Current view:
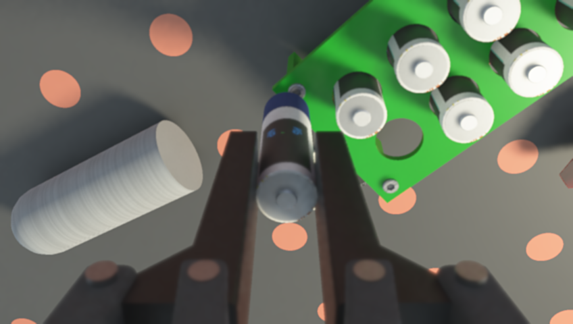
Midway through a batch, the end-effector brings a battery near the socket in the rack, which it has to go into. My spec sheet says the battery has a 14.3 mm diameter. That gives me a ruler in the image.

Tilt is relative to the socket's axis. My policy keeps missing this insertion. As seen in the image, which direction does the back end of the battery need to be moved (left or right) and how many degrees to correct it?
Left, 3 degrees
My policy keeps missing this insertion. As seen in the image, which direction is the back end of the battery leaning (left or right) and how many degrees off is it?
Right, 3 degrees
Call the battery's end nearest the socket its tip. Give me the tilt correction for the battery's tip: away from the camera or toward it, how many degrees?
Toward the camera, 2°
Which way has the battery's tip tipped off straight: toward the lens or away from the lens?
Away from the lens, by 2°.
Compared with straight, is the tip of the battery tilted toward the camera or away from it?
The tip is tilted 2° away from the camera.
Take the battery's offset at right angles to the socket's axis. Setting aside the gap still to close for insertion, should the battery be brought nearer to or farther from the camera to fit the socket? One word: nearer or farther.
farther
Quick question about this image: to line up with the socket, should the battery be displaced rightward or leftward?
It should be displaced rightward.
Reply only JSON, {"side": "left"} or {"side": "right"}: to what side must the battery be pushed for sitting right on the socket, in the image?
{"side": "right"}
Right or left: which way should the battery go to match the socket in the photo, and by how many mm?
Right, 34.4 mm
